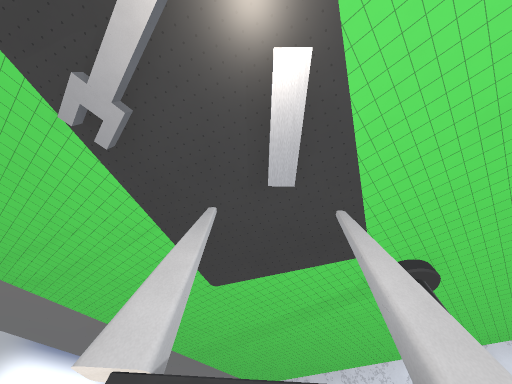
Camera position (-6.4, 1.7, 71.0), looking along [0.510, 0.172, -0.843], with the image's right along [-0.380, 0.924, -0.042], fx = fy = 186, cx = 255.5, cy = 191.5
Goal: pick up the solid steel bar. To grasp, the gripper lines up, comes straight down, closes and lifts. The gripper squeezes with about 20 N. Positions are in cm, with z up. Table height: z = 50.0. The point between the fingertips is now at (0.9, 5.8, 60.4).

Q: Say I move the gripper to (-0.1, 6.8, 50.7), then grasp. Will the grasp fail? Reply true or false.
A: false
